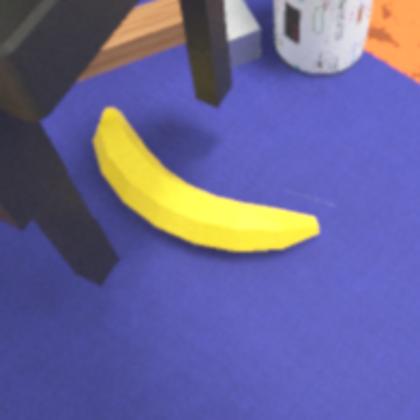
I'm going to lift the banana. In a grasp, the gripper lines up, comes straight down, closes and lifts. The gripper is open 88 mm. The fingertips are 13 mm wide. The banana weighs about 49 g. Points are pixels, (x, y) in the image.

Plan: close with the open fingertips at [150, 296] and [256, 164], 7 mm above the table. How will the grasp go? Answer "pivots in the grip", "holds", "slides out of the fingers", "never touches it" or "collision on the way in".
holds
